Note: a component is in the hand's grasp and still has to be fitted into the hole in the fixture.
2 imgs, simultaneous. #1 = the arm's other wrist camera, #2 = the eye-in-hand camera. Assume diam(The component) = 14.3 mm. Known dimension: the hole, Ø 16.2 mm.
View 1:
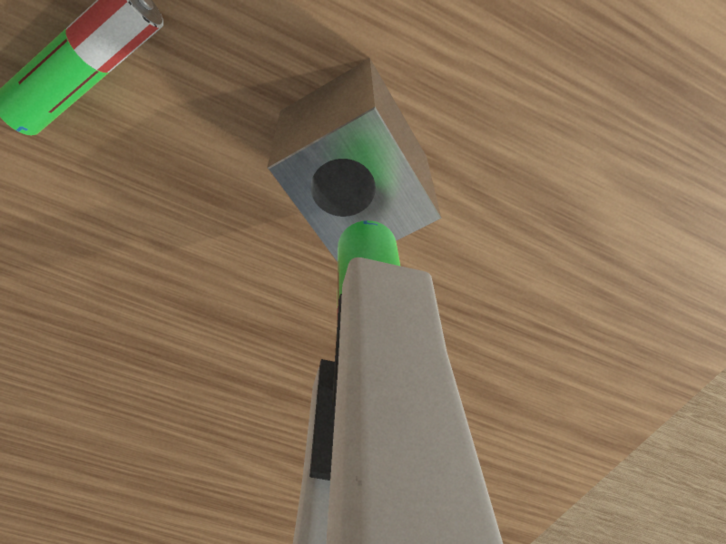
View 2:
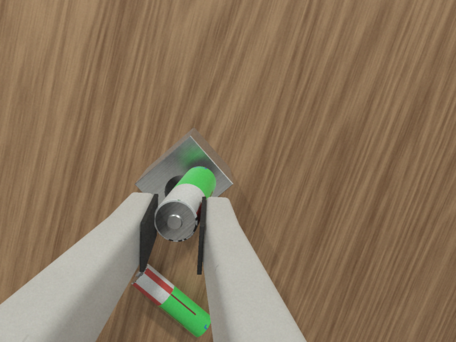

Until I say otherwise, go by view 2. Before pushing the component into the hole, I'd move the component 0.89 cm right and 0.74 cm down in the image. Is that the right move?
No. That move goes the wrong way. Swing the component's tail end 7 deg right, pivoting on its tip. Move the component 0.89 cm left and 0.74 cm down in the image. Then slide it straight in.
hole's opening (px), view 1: (343, 188)
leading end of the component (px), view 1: (367, 246)
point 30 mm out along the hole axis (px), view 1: (342, 254)
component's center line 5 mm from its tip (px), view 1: (367, 255)
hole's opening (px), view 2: (181, 192)
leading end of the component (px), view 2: (199, 182)
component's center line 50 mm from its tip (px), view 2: (175, 221)
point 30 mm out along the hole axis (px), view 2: (176, 211)
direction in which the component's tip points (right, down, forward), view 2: [0.08, -0.22, 0.97]
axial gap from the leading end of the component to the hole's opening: 1.14 cm
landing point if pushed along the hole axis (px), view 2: (200, 176)
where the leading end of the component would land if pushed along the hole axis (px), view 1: (365, 223)
